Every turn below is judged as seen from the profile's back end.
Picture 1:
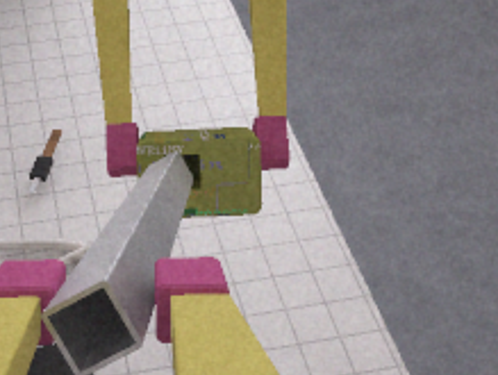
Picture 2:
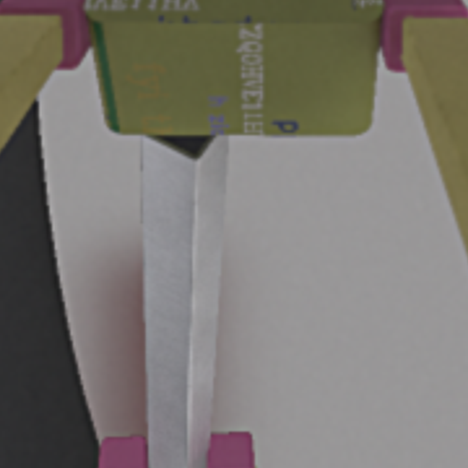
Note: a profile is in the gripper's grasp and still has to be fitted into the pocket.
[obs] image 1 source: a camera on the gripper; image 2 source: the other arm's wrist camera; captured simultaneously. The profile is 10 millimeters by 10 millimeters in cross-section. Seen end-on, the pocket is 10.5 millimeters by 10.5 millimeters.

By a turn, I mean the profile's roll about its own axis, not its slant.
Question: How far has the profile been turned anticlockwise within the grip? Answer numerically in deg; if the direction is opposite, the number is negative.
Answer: 29

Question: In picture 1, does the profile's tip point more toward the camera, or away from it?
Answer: away

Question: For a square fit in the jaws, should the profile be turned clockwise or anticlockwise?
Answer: clockwise
